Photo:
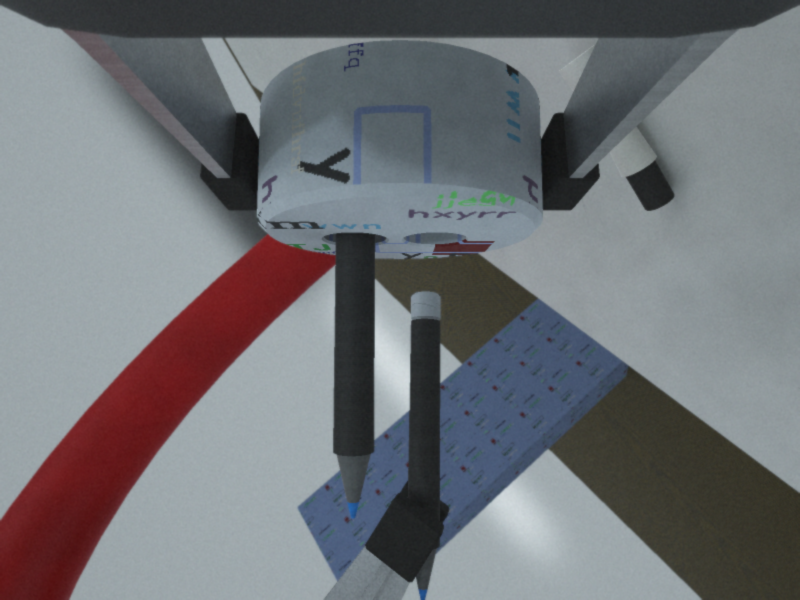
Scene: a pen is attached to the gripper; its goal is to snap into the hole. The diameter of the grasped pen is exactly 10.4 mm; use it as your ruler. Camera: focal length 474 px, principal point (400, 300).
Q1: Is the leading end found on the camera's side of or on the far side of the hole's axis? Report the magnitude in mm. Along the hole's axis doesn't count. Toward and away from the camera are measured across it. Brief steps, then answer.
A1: Leading end at (425, 294), hole at (434, 240)
Gap along the axis ≈ 9.8 mm
Pushed straight in, it lands at (425, 267)
Its miss has a component of 26.3 px away from the camera
Scale that way ≈ 0.59 px/mm
Offset = 26.3 / 0.59 = 44.6 mm
=> far side, 44.6 mm
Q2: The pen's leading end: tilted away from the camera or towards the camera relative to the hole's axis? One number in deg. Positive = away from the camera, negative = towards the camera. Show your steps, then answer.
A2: Leading end at (425, 294)
50 mm back along its center line: (424, 441)
If it were straight, that would be at (426, 438)
The difference has a component of 4.3 px towards the camera
At about 0.6 px/mm, that's 4.3 / 0.6 = 7.2 mm
Its rear end leans asin(7.2 / 50) = 8° that way, so its leading end points away from the camera
=> 8
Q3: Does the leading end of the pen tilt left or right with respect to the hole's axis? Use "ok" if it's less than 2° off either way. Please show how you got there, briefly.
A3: Leading end at (425, 294)
50 mm back along its center line: (424, 441)
If it were straight, that would be at (426, 438)
The difference has a component of 2.0 px left
At about 2.97 px/mm, that's 2.0 / 2.97 = 0.7 mm
Its rear end leans asin(0.7 / 50) = 1° that way, so its leading end points right
=> ok
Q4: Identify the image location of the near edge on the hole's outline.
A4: (435, 232)
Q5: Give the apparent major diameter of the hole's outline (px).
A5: 62 px
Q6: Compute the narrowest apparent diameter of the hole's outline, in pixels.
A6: 13 px
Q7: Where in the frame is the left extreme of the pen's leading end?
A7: (414, 294)
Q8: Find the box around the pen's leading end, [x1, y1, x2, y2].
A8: [414, 291, 437, 297]
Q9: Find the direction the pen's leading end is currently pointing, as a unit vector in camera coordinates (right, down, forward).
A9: [0.02, -0.97, 0.23]
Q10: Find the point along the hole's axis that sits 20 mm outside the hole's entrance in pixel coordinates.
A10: (435, 316)
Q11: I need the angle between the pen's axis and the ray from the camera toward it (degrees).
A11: 76°
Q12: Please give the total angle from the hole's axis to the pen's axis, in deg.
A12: 8°
